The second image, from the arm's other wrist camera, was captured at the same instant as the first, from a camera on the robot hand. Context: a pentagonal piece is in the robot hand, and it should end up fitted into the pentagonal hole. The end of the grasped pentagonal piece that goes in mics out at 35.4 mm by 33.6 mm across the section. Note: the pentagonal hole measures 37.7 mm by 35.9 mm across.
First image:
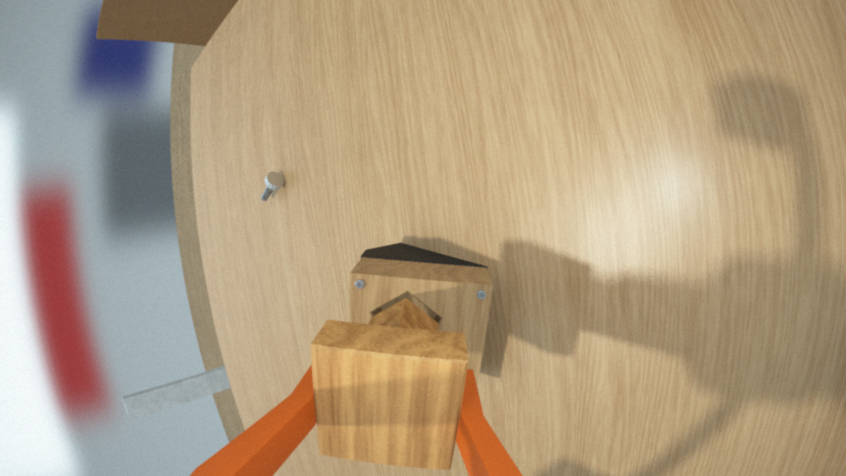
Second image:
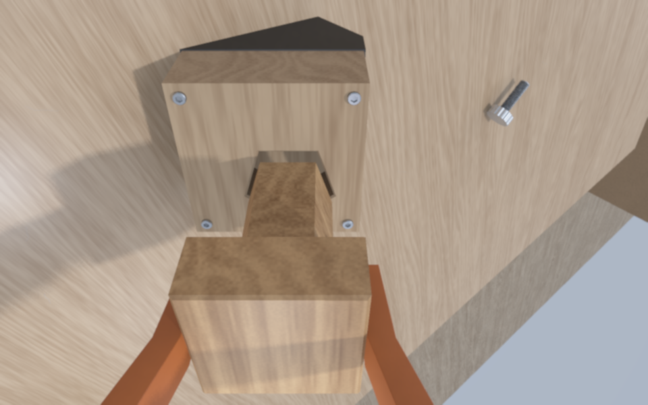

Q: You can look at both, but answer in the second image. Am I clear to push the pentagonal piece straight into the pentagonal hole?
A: Yes. It's lined up and straight, so push it straight in.

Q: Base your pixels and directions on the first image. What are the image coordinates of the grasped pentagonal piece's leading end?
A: x=404, y=330

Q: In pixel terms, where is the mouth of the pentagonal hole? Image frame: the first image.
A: x=405, y=326

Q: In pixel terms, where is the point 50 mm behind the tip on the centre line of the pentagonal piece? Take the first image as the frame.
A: x=392, y=382

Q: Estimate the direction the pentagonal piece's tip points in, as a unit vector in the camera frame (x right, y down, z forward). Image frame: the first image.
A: [0.05, -0.19, 0.98]

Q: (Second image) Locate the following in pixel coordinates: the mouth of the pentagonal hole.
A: x=289, y=184

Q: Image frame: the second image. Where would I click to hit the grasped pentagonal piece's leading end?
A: x=289, y=191

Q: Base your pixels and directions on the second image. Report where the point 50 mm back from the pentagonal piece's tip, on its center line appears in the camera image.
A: x=281, y=289

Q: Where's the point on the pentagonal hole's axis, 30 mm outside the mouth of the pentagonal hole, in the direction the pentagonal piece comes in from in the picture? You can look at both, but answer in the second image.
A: x=285, y=233

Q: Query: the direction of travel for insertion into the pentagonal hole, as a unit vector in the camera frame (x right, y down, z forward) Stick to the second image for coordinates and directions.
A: [0.00, -0.64, 0.77]

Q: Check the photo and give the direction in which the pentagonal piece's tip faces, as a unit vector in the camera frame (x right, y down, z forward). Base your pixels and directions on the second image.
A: [0.00, -0.66, 0.75]

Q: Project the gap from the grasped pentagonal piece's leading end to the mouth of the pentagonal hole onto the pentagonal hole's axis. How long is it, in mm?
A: 5.2 mm

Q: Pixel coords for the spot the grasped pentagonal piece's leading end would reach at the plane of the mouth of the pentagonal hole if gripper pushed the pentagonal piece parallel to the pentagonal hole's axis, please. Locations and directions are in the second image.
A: x=290, y=184

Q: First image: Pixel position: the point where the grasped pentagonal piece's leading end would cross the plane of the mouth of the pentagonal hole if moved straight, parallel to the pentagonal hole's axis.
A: x=404, y=326
